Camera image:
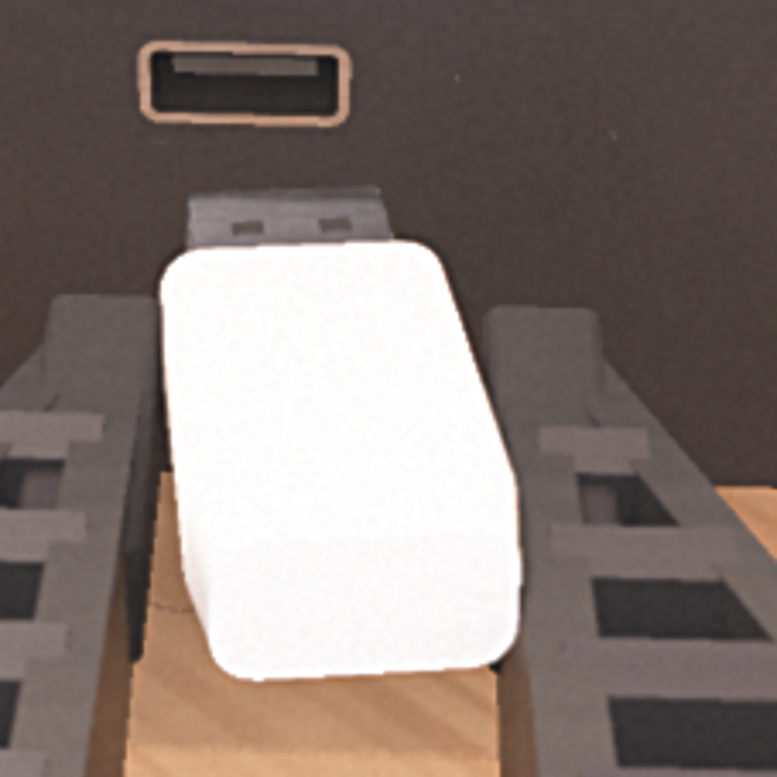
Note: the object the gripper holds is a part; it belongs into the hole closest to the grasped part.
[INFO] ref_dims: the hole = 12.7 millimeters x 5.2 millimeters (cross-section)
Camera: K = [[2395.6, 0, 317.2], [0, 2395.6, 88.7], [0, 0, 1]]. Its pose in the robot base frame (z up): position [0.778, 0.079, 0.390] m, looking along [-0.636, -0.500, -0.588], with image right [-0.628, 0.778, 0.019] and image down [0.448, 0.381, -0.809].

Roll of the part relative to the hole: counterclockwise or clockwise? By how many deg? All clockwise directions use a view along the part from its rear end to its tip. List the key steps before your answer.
Across its tip, its midline runs from (186, 223) to (378, 216)
Matched to the hole, that would run from (186, 223) to (378, 216)
So it's rolled about 0°
So: 0 degrees

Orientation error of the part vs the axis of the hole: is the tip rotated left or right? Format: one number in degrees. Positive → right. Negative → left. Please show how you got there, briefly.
Tip at (282, 219)
30 mm back along its center line: (336, 473)
If it were straight, that would be at (264, 582)
The difference has a component of 63.6 px right
At about 19.41 px/mm, that's 63.6 / 19.41 = 3.3 mm
Its rear end leans asin(3.3 / 30) = 6° that way, so its tip points left
So: -6

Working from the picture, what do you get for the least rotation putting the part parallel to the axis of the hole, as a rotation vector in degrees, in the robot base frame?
[-8, 11, -7]

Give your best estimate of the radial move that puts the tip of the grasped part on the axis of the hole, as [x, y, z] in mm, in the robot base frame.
[1.9, -2.4, -0.1]

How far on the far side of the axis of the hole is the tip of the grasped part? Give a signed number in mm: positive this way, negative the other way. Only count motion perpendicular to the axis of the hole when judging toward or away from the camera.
-0.2

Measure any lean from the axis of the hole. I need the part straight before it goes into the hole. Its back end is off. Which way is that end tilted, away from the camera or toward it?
Toward the camera.

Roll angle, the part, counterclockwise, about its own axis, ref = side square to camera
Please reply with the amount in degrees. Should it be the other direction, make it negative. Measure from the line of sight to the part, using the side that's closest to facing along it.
-11
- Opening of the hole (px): (244, 83)
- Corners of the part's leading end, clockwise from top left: (186, 190), (379, 183), (377, 248), (187, 255)
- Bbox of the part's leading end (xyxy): [186, 183, 379, 255]
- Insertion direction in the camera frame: [0.02, -0.59, 0.81]
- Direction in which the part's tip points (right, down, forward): [-0.10, -0.38, 0.92]
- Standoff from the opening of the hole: 14.4 mm
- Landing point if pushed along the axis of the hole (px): (289, 84)
